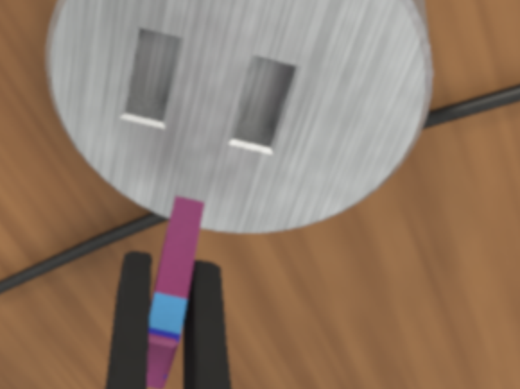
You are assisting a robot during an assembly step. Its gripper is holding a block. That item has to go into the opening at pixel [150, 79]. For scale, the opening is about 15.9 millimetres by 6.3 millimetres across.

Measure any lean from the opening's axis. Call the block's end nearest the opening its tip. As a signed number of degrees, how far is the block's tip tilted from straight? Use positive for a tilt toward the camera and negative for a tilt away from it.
+8.7°

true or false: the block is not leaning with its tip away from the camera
true

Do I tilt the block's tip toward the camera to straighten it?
No.

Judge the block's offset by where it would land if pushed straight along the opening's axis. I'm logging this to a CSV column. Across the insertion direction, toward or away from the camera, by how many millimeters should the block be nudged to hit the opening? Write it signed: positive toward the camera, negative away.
19.5

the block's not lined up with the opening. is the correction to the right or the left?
to the left
